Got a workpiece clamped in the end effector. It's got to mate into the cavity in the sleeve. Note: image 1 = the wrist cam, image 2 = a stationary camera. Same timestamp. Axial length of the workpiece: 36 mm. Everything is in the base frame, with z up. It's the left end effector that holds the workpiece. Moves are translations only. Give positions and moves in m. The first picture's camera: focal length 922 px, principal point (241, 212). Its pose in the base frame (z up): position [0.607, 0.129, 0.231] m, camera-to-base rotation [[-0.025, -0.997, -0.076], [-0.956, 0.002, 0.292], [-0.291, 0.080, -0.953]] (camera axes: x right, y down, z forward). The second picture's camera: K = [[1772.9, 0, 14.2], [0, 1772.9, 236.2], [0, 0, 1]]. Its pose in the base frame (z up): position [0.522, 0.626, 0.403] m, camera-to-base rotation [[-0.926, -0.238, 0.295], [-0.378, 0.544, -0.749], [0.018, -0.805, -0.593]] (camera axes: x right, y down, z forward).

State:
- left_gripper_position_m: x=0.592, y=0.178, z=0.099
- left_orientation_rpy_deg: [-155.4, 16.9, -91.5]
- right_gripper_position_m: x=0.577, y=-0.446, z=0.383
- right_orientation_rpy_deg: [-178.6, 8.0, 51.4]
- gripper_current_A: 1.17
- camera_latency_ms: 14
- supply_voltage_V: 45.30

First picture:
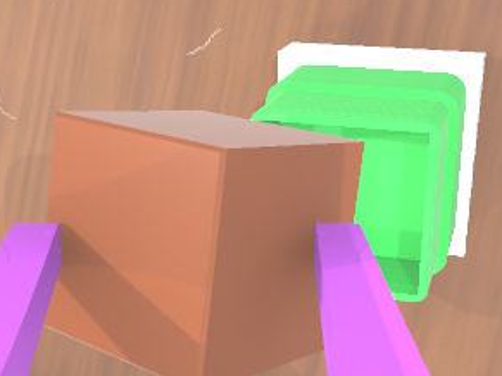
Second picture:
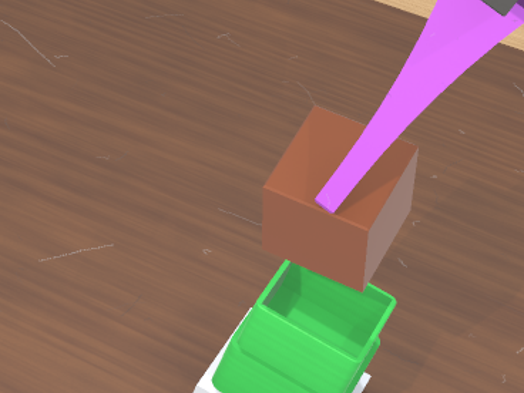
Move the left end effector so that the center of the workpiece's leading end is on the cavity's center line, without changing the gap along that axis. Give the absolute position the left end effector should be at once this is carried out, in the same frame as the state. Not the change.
x=0.584, y=0.173, z=0.097
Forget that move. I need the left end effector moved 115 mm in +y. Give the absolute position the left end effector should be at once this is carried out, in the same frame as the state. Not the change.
x=0.592, y=0.293, z=0.099
